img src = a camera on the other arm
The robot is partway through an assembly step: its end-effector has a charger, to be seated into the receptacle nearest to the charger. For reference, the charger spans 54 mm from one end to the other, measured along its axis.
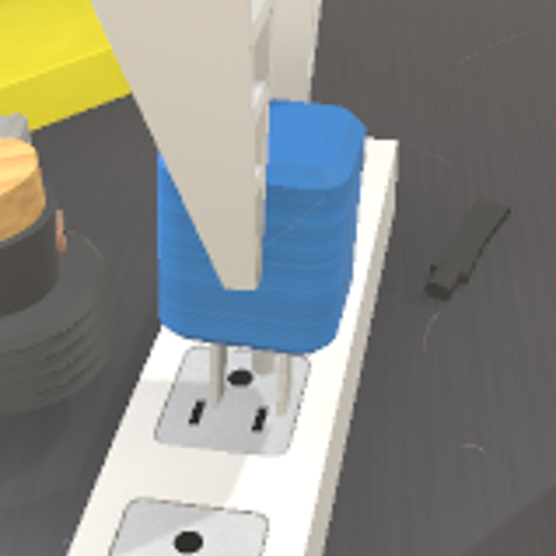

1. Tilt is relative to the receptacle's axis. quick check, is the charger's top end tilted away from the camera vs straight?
yes
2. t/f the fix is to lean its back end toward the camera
true
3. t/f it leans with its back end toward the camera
false
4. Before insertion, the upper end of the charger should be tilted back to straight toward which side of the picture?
Left
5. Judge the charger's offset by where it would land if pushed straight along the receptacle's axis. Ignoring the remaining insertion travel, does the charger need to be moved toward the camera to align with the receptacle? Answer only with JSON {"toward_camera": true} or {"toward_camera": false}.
{"toward_camera": false}
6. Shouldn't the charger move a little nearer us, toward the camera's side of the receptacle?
No
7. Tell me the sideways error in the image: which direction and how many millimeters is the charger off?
Right, 5 mm
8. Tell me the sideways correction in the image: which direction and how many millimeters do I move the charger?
Left, 5 mm
